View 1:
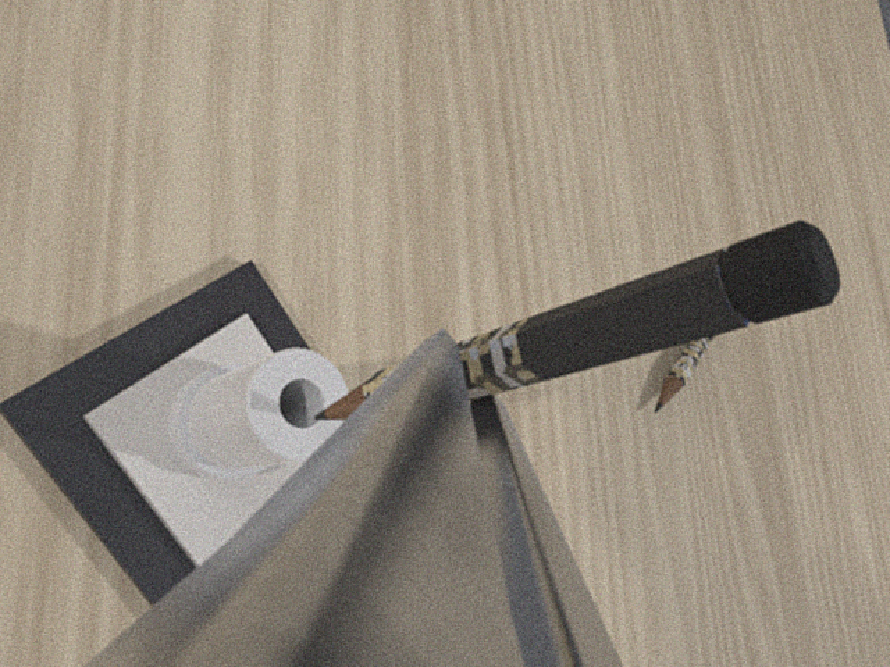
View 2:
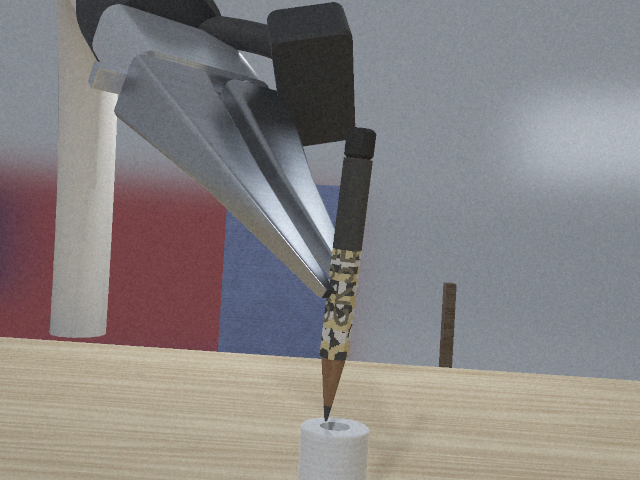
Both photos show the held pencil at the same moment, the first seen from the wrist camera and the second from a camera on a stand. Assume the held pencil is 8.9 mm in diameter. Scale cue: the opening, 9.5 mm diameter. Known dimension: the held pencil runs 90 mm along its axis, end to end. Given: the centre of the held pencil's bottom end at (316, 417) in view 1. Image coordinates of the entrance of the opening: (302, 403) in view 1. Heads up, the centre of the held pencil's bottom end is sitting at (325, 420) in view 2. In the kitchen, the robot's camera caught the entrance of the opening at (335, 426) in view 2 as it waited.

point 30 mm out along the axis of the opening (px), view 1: (392, 379)
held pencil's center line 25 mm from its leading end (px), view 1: (401, 391)
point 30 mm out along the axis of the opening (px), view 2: (340, 329)
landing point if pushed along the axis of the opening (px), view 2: (325, 427)
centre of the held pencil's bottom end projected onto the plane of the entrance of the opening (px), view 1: (311, 418)
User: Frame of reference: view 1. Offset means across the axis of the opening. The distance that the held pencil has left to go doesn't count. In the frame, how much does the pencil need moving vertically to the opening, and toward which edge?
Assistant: 3.2 mm, toward the top edge
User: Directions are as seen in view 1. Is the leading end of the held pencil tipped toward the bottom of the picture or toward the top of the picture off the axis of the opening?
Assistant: down
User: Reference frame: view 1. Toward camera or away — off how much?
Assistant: 1.1 mm away from the camera.
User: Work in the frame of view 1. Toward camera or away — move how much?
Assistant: 1.1 mm toward the camera.
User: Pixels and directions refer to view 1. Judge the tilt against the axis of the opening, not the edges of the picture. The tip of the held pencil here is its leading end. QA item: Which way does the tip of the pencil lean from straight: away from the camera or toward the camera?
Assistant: The tip leans 5° toward the camera.
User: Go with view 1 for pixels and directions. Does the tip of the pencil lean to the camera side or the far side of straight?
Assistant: It leans to the camera side, by 5°.
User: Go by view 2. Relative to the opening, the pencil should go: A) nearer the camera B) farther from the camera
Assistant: B
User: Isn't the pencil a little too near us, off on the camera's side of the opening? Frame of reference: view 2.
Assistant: Yes
